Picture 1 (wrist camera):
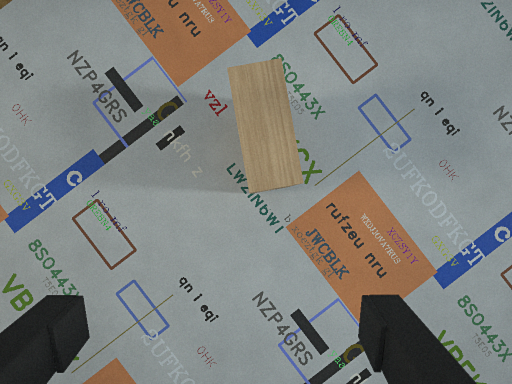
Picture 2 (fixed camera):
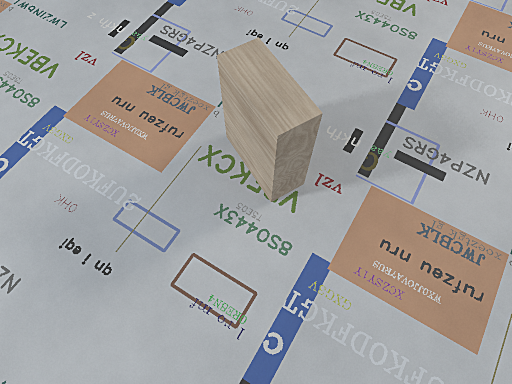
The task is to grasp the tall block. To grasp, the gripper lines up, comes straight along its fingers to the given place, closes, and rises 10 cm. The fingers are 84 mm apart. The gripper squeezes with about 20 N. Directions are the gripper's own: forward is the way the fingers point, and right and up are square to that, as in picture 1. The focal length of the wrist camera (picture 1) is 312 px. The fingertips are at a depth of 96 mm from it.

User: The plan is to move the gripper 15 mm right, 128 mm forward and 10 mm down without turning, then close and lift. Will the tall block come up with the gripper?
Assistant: No

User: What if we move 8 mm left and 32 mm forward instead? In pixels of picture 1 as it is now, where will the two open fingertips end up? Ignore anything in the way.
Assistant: (109, 266) and (315, 266)

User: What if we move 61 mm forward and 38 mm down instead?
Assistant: (157, 306) and (316, 306)

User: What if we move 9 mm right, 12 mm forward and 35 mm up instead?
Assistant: (120, 195) and (383, 195)

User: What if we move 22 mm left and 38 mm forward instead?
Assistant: (81, 260) and (278, 260)

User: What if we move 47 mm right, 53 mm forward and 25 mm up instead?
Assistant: (245, 194) and (430, 194)

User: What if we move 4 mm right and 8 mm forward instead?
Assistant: (110, 301) and (362, 300)
